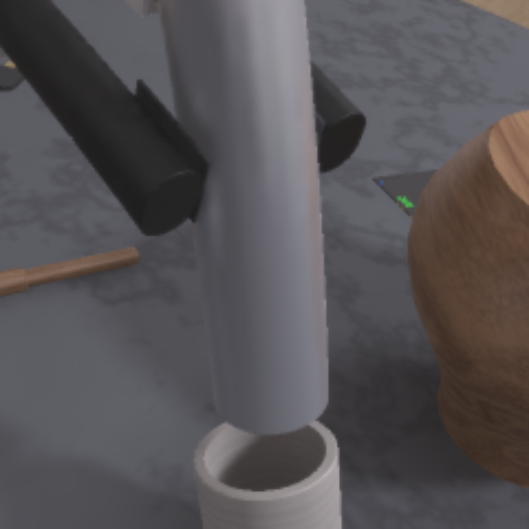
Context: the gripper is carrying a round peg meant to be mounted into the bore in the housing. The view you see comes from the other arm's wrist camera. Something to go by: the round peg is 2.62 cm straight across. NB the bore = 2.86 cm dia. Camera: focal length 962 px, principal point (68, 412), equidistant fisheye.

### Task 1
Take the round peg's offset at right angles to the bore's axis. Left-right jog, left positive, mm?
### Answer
2.8 mm
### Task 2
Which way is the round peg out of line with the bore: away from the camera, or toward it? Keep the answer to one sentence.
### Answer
It is out of line away from the camera.
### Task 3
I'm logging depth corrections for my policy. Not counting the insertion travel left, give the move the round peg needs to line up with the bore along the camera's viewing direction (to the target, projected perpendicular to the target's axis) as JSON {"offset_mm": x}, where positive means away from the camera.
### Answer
{"offset_mm": -3.6}
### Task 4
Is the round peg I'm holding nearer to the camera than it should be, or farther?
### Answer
It's farther than it should be.
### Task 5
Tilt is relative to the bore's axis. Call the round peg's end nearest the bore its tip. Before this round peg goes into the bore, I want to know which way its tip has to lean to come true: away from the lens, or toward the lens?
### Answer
Toward the lens
